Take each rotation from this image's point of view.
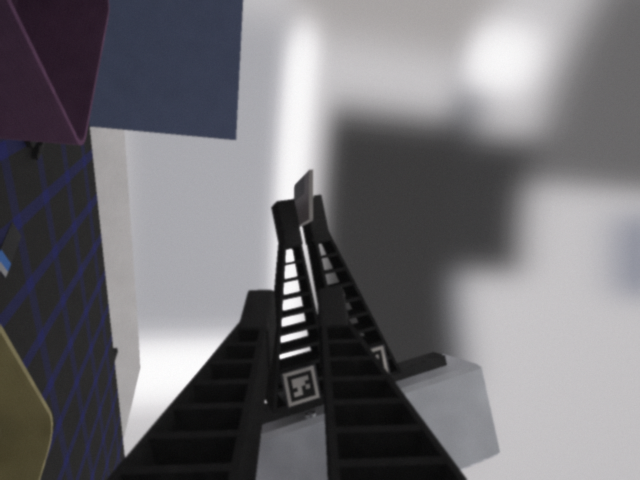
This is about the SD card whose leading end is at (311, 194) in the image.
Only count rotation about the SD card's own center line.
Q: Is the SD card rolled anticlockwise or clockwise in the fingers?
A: Clockwise
